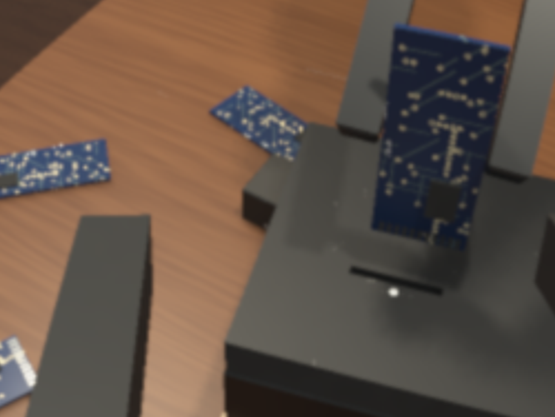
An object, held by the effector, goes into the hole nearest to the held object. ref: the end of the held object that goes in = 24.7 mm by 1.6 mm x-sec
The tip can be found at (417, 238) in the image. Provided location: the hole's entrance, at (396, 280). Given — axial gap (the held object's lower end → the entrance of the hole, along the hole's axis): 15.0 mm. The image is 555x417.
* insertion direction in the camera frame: [0.04, 0.61, 0.79]
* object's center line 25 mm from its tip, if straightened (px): (434, 171)
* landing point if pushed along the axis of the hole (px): (408, 273)
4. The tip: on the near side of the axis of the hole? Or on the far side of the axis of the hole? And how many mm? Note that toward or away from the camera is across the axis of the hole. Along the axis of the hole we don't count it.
3.4 mm to the far side
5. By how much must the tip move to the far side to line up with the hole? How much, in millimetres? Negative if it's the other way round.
-3.4
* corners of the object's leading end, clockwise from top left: (371, 225), (464, 247), (463, 251), (370, 230)
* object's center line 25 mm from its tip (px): (431, 165)
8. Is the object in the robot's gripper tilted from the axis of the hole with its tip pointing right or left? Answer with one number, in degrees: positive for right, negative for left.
2
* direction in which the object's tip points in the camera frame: [0.05, 0.67, 0.74]
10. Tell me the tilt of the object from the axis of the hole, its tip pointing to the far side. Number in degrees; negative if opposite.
-4
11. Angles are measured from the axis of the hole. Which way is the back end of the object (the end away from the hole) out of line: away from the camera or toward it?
Away from the camera
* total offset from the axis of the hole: 4.4 mm
